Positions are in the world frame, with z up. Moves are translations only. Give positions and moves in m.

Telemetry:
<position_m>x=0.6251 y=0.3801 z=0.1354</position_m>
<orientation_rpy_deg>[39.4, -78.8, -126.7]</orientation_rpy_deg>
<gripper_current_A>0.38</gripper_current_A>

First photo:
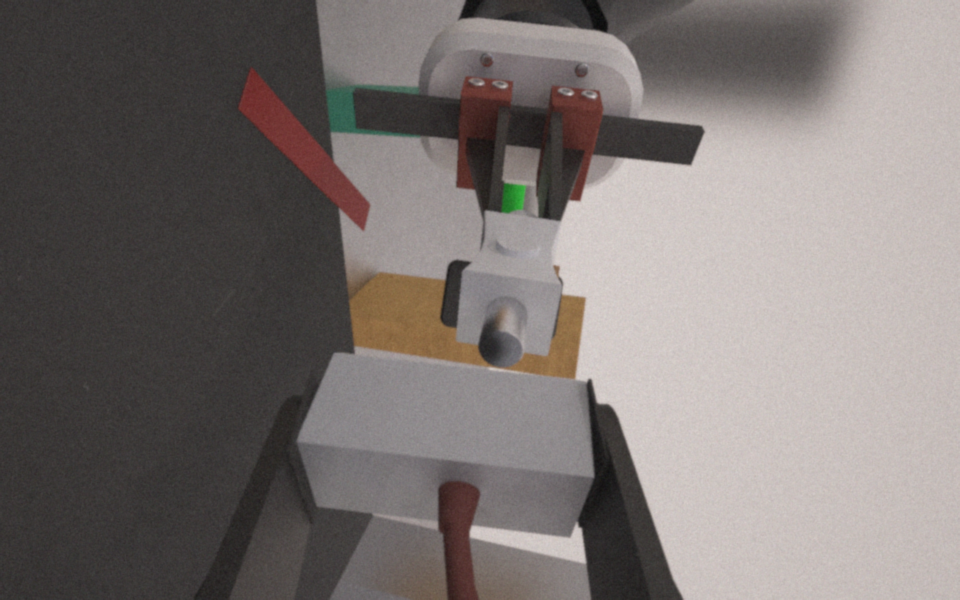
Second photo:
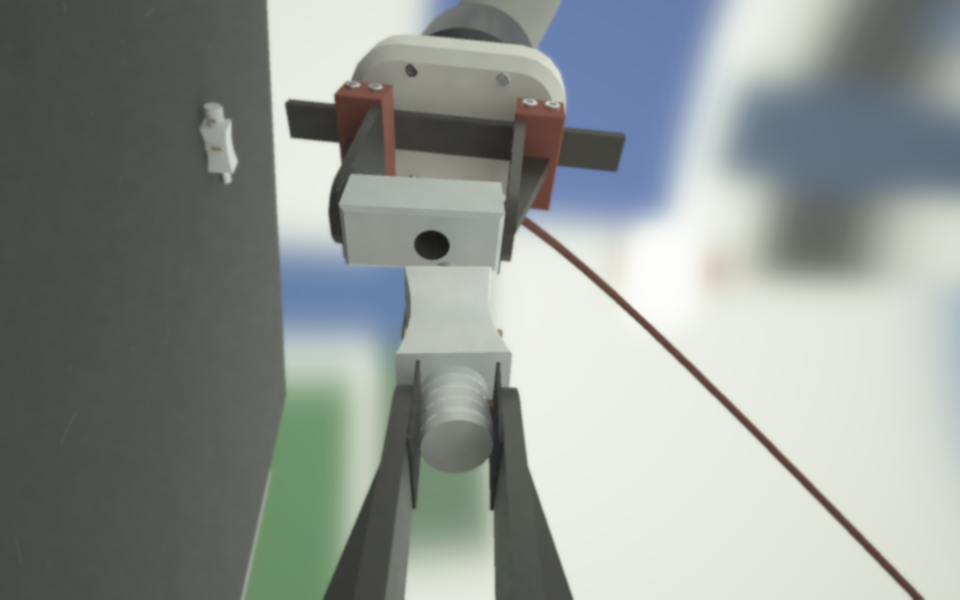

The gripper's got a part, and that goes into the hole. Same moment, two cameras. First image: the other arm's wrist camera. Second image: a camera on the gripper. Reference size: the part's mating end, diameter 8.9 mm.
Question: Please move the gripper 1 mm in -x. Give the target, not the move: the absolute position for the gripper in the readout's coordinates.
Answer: x=0.6241 y=0.3801 z=0.1354
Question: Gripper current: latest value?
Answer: 0.38 A
